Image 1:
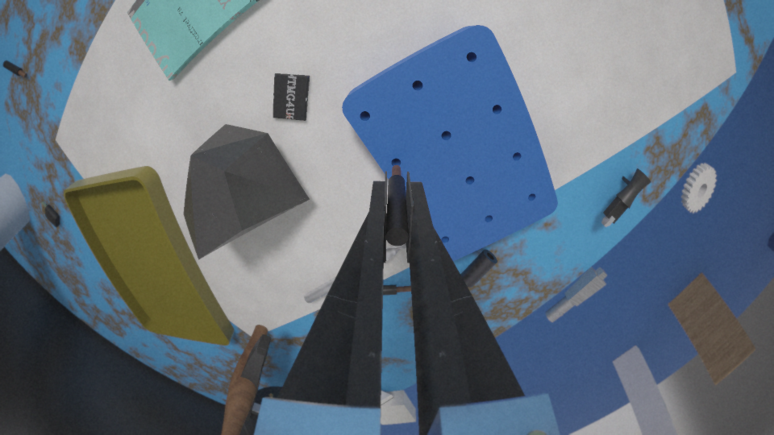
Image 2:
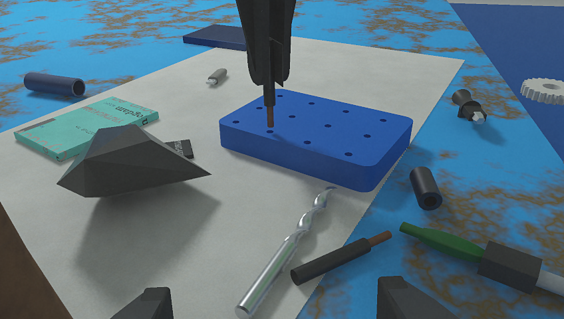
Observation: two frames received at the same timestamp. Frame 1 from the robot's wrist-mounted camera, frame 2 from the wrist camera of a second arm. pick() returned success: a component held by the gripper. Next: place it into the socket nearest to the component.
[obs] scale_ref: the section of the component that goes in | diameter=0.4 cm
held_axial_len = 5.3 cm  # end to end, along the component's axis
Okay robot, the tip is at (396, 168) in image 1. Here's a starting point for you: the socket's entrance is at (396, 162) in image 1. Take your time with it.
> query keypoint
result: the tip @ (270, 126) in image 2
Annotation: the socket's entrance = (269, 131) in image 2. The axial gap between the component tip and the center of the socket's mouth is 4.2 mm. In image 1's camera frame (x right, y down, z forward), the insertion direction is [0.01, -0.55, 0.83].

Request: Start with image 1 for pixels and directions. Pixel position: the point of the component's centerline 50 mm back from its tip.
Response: (397, 231)

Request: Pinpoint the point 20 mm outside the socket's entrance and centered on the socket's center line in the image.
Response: (397, 181)

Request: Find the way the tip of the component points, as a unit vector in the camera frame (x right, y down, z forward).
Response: [0.02, -0.53, 0.84]

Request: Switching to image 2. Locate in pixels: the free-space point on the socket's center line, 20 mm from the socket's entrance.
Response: (269, 101)

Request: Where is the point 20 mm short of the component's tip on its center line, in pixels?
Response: (269, 95)

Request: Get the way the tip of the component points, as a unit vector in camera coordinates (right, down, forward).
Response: [0.03, 0.87, 0.50]

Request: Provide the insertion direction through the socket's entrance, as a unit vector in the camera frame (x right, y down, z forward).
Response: [0.01, 0.86, 0.51]

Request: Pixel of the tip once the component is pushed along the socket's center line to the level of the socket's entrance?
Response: (270, 132)

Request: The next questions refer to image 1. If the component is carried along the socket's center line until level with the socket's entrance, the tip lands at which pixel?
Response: (396, 165)

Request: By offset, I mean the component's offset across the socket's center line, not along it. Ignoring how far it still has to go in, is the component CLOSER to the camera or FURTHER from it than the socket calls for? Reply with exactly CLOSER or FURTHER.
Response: FURTHER

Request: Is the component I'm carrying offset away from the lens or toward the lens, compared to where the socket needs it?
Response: It's offset away from the lens.
